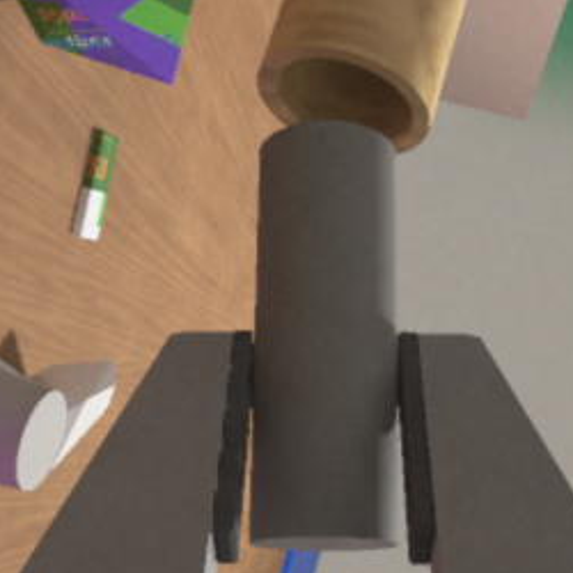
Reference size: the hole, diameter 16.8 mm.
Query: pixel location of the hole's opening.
(342, 105)
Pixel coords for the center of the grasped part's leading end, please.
(327, 156)
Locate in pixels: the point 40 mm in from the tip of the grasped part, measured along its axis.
(324, 497)
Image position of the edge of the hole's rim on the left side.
(276, 83)
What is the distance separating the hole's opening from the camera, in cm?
12.0 cm
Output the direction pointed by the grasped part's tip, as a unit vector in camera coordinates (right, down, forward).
[0.01, -0.97, 0.23]
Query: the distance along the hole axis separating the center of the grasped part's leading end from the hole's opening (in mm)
8.1 mm
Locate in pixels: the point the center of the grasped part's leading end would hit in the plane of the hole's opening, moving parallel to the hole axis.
(345, 97)
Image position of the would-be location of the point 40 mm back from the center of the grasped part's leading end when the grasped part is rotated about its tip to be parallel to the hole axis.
(226, 483)
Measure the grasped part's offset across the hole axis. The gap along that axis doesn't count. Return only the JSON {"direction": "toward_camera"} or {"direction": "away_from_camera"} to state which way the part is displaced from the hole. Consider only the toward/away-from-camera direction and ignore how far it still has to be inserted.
{"direction": "toward_camera"}
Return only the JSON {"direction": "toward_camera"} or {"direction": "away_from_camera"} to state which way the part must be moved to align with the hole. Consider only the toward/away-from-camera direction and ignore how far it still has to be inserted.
{"direction": "away_from_camera"}
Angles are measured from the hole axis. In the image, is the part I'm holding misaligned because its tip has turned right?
No
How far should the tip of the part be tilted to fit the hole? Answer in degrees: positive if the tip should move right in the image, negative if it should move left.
+15°
